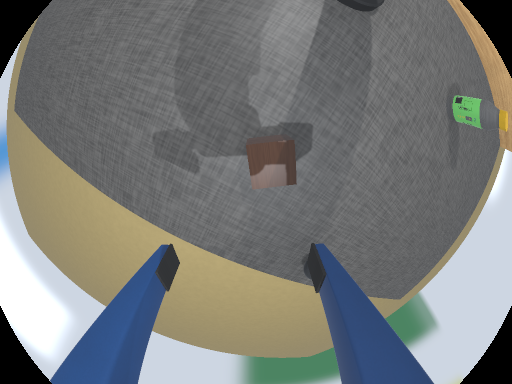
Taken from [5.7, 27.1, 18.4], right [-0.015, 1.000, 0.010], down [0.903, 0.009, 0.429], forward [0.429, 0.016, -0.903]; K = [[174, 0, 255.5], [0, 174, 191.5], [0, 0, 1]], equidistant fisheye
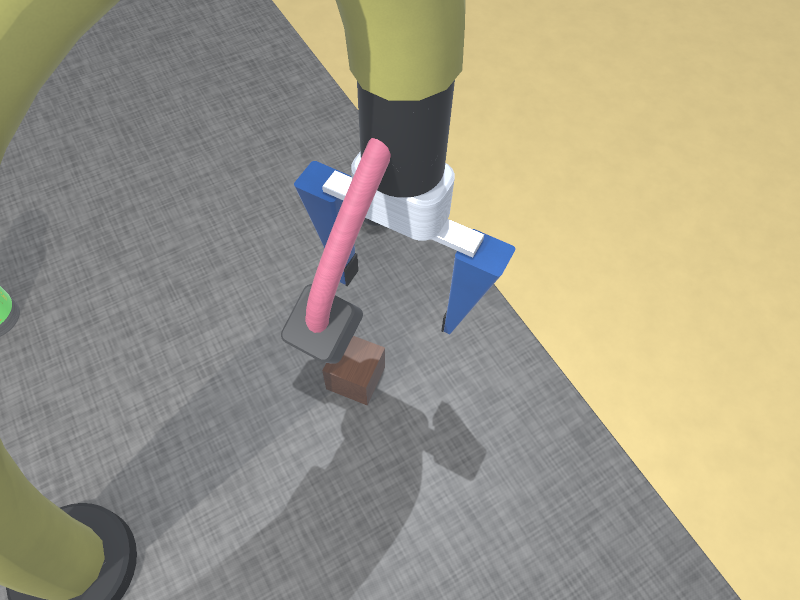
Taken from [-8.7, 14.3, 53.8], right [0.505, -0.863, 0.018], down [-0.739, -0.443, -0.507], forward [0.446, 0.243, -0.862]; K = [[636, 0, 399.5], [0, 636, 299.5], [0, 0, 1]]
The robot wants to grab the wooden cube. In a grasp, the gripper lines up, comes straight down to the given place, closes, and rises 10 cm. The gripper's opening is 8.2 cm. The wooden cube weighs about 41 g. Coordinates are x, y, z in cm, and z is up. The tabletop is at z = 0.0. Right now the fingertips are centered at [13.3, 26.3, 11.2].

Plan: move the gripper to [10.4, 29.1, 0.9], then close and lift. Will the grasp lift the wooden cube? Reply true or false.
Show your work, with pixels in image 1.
Open fingertips: [233, 162] and [310, 161]
Their height above the table: 0.9 cm
Way in: clear.
The fingers overlap it by 3.2 cm from their tips.
Width at the pads: 4.2 cm
Once gripped, the pads press on it about 5° from head-on.
Weight: about 41 g
Center of mass: [270, 159], 0.5 cm horizontally from the middle of where it's gripped
The pads can hold that.
Answer: true
